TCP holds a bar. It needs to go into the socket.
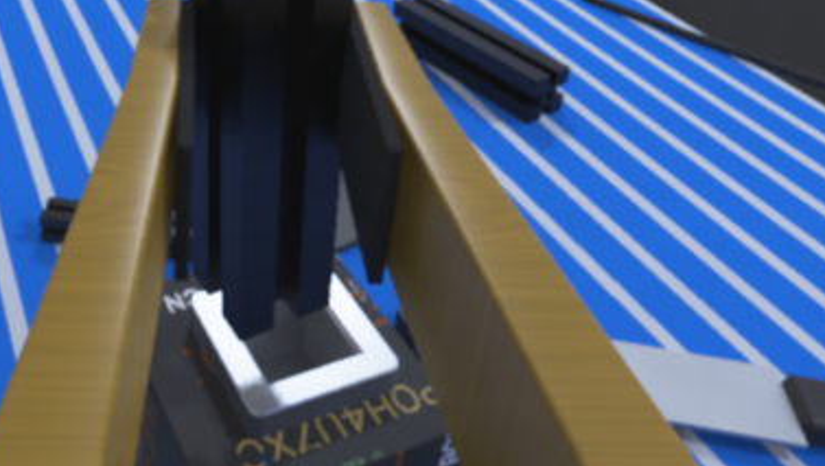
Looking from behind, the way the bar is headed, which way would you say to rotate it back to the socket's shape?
Clockwise.
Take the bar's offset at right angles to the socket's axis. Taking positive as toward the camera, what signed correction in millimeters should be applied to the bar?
-7 mm
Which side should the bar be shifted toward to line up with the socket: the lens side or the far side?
the far side
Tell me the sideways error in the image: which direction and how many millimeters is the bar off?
Left, 7 mm
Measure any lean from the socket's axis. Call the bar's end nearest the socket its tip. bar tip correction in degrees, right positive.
-2
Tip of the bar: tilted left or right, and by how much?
Right by 2°
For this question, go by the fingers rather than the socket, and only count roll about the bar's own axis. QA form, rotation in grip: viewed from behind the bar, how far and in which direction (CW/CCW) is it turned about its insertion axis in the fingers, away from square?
26° CCW
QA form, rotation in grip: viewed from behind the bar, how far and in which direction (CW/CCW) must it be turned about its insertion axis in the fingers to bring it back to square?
26° CW
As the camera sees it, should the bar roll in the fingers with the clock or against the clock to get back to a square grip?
with the clock
